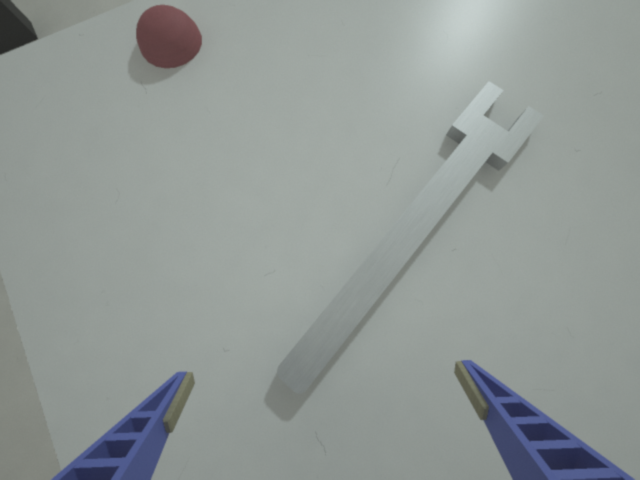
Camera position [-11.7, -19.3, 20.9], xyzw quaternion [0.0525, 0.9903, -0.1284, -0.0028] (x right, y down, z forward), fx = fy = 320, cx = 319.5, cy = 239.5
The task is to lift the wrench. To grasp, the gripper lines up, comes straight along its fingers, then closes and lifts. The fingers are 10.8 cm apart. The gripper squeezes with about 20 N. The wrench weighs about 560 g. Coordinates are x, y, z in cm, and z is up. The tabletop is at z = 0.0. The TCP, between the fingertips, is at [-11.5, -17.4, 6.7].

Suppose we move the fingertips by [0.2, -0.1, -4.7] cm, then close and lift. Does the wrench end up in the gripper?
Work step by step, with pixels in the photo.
Open fingertips: [223, 361] and [416, 354]
Their height above the table: 2.0 cm
Way in: clear.
Between the pads: nothing. They close 0.7 cm short of it.
Answer: No

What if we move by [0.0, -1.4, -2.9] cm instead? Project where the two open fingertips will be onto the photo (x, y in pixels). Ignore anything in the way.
[216, 338] and [426, 330]

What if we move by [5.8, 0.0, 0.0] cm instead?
[52, 392] and [315, 382]
